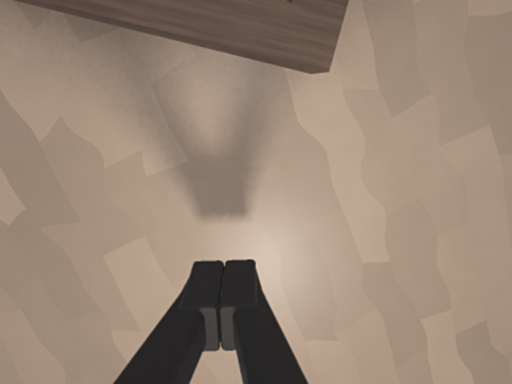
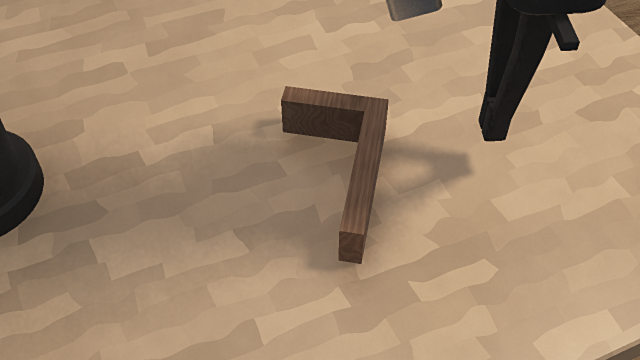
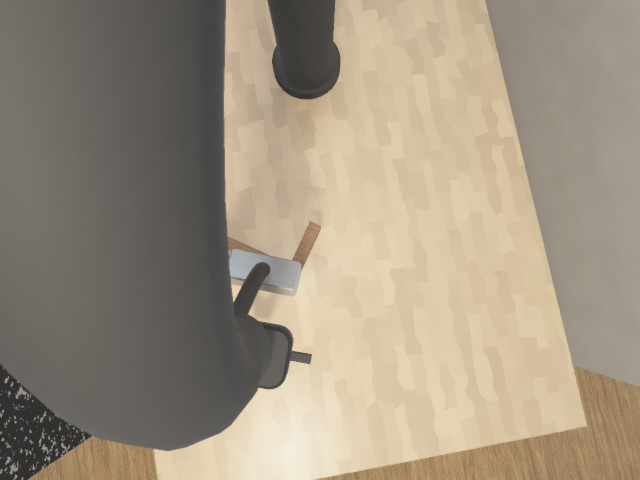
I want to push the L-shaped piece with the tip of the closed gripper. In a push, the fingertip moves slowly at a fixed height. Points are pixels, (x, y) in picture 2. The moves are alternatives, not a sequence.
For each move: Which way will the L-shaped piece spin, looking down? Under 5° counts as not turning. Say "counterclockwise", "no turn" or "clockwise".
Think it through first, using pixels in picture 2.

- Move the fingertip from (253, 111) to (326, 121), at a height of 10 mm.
Center of mass: (350, 154)
Looking along the push, its line passes 33 mm left of the center of mass.
Pushing on the left turns it clockwise.
Answer: clockwise

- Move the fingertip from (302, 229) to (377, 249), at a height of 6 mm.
Center of mass: (350, 154)
Looking along the push, its line passes 63 mm right of the center of mass.
Pushing on the right turns it counterclockwise.
Answer: counterclockwise

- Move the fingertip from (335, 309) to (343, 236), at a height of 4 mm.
Center of mass: (350, 154)
The line of the push goes through the center of mass.
That leaves almost no lever to turn it.
Answer: no turn

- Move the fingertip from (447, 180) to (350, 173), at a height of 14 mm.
Center of mass: (350, 154)
Looking along the push, its line passes 15 mm left of the center of mass.
Pushing on the left turns it clockwise.
Answer: clockwise

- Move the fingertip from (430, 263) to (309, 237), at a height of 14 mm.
Center of mass: (350, 154)
Looking along the push, its line passes 72 mm left of the center of mass.
Pushing on the left turns it clockwise.
Answer: clockwise

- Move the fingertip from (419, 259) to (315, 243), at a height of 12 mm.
Center of mass: (350, 154)
Looking along the push, its line passes 74 mm left of the center of mass.
Pushing on the left turns it clockwise.
Answer: clockwise

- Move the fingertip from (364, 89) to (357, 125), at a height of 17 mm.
Center of mass: (350, 154)
The line of the push goes through the center of mass.
That leaves almost no lever to turn it.
Answer: no turn

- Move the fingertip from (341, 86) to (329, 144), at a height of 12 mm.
Center of mass: (350, 154)
Looking along the push, its line passes 16 mm right of the center of mass.
Pushing on the right turns it counterclockwise.
Answer: counterclockwise
